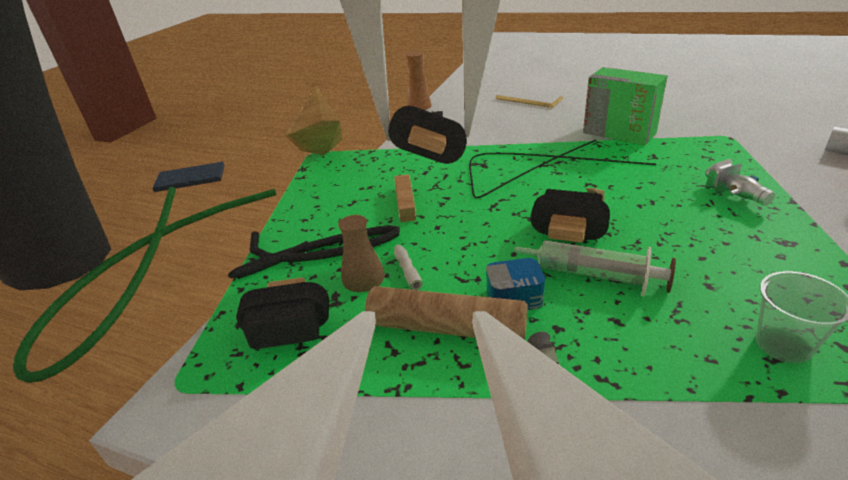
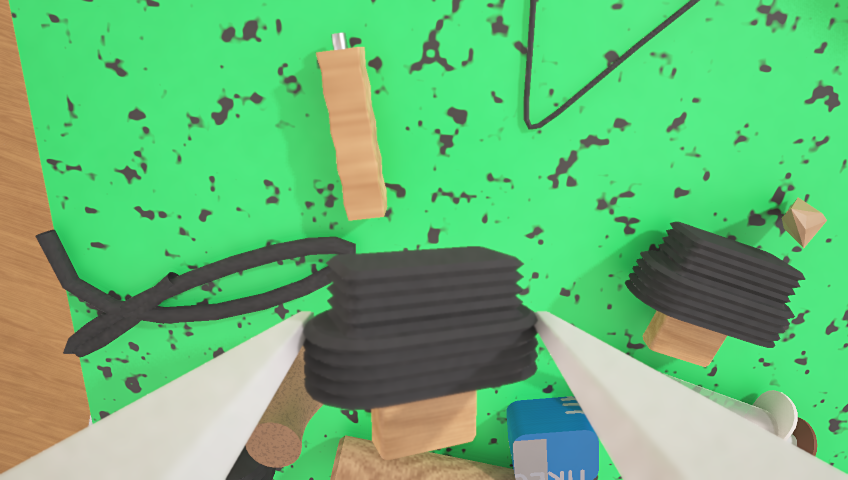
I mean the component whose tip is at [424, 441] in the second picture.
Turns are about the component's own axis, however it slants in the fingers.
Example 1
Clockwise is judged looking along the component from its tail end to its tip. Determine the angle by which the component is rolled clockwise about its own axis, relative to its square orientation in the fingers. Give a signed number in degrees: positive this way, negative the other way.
-22
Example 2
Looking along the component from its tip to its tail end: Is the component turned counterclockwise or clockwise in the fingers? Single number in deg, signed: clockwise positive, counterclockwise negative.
22
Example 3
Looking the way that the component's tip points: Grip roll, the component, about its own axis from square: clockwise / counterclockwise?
counterclockwise
